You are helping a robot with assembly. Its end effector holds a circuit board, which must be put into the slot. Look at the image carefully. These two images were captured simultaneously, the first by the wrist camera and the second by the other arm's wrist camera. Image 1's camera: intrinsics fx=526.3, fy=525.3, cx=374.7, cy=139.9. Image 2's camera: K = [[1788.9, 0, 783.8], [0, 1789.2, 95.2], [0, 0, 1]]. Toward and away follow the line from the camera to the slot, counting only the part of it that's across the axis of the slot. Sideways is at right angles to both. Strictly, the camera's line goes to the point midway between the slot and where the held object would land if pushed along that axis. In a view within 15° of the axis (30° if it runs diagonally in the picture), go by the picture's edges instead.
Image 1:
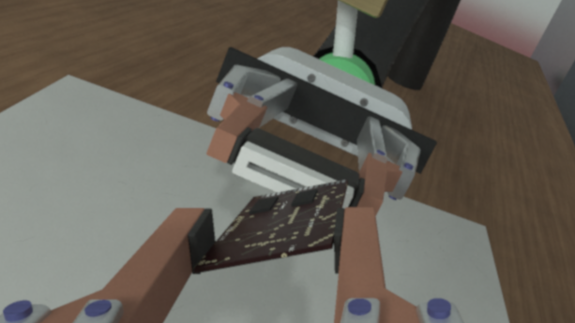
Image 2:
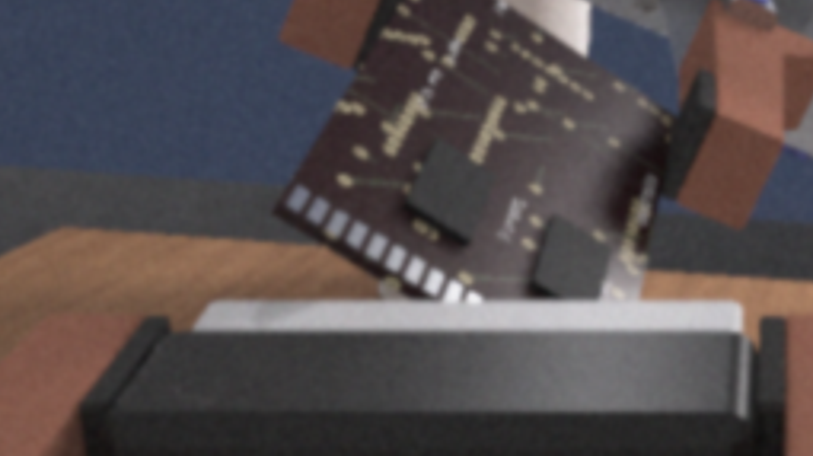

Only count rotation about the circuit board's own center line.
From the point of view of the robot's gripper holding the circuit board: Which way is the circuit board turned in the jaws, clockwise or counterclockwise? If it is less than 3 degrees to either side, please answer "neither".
counterclockwise

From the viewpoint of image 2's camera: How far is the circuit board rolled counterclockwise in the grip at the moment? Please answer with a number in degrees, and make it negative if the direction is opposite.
-11.1
